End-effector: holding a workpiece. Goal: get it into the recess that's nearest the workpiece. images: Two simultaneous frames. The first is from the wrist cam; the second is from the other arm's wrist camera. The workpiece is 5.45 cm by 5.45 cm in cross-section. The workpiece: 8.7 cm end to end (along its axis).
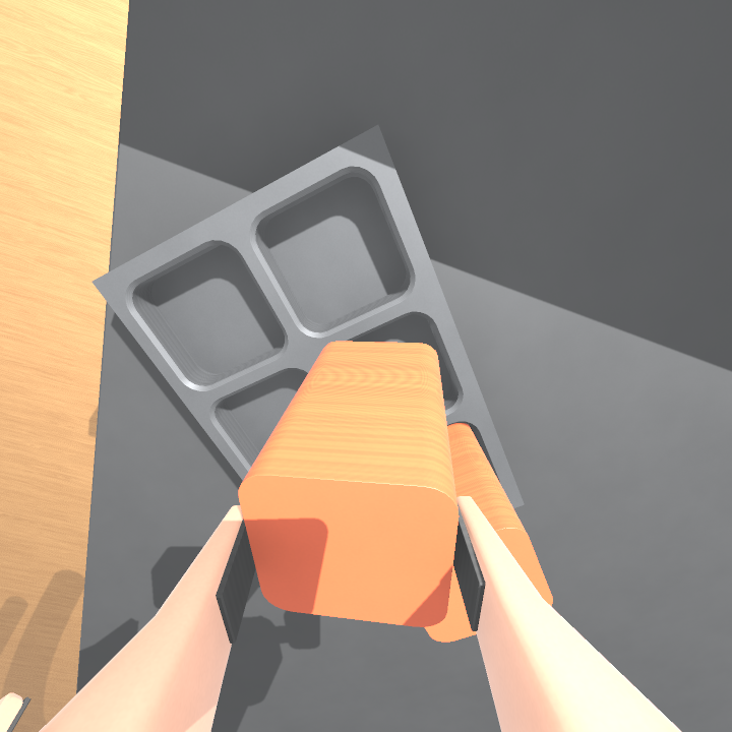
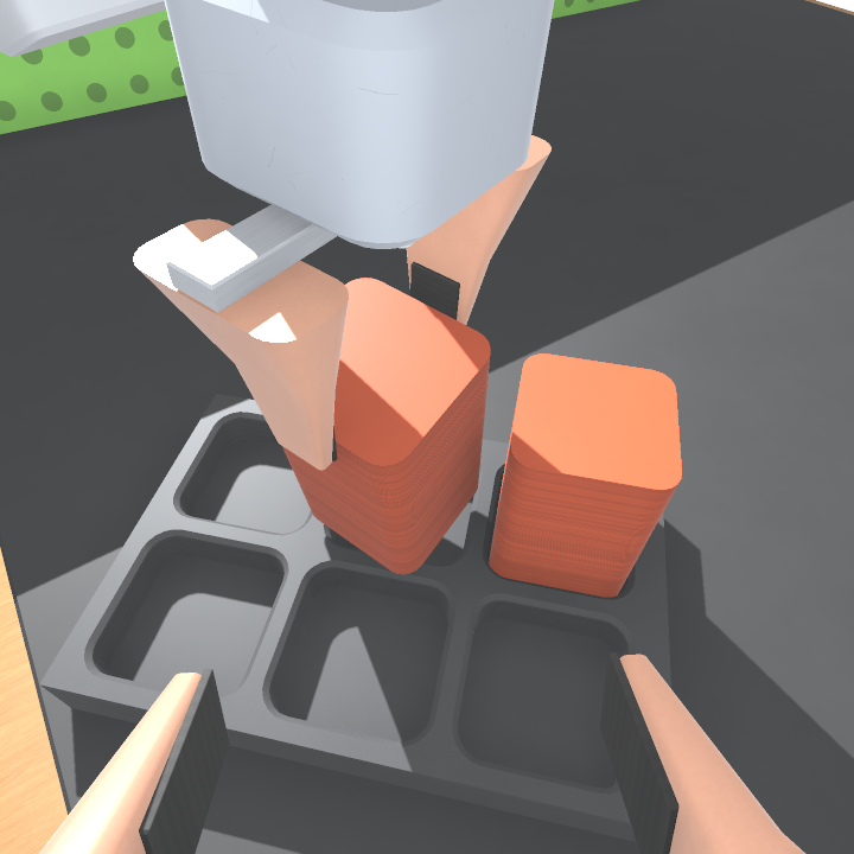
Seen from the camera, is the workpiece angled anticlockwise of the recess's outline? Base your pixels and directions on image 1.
No
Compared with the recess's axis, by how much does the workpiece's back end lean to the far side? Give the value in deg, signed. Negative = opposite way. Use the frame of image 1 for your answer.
2
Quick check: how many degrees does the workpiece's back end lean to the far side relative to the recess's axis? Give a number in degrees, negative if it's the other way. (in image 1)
2
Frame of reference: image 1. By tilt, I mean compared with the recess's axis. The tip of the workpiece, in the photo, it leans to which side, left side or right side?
right
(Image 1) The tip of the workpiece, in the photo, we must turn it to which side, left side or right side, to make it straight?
left
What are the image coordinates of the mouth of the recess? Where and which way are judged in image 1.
(393, 381)
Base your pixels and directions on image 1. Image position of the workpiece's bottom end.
(379, 394)
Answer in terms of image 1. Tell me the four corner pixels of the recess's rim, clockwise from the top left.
(318, 357), (425, 308), (464, 404), (367, 444)
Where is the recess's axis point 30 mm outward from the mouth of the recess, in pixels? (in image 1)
(400, 410)
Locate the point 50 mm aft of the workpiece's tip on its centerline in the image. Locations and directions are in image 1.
(365, 463)
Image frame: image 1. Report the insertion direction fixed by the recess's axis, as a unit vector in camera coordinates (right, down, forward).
[-0.02, -0.38, 0.92]
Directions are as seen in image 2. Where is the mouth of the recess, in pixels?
(406, 495)
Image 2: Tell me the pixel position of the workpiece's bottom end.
(395, 493)
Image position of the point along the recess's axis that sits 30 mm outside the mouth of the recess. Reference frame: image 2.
(405, 452)
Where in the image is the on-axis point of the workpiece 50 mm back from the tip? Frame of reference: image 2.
(384, 429)
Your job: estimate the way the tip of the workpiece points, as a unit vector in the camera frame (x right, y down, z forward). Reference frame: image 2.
[0.02, 0.53, 0.85]
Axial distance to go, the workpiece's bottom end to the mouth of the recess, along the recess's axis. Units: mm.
12 mm
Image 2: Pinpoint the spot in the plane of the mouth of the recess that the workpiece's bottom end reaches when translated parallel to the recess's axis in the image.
(395, 509)
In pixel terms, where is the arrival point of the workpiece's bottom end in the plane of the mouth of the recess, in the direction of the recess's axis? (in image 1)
(377, 383)
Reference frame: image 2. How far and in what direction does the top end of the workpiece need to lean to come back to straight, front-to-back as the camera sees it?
9° away from the camera
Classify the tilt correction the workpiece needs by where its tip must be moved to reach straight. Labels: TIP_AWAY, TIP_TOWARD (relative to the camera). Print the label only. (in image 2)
TIP_TOWARD
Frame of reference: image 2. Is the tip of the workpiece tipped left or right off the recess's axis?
right
